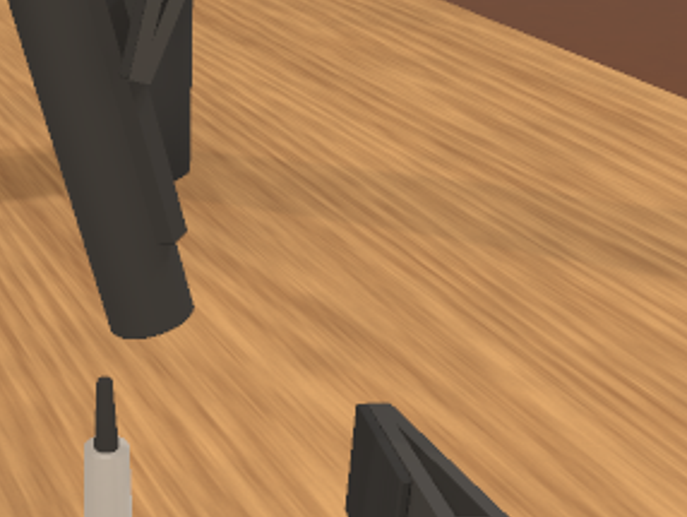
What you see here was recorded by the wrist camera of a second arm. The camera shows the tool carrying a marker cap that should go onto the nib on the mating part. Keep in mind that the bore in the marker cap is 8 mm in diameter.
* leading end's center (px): (152, 319)
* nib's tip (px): (104, 380)
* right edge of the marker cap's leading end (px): (194, 308)
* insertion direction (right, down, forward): [0.06, 0.87, 0.49]
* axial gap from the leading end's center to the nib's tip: 4.0 mm
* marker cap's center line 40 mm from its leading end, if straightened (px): (149, 8)
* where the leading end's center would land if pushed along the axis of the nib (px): (152, 346)
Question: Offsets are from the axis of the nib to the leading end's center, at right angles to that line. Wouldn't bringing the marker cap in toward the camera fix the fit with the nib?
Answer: Yes
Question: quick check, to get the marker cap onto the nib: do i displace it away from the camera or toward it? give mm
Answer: toward the camera, 8.6 mm
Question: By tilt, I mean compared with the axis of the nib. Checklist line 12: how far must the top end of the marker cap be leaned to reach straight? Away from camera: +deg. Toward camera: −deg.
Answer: -2°
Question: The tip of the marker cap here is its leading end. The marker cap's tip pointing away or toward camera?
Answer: toward
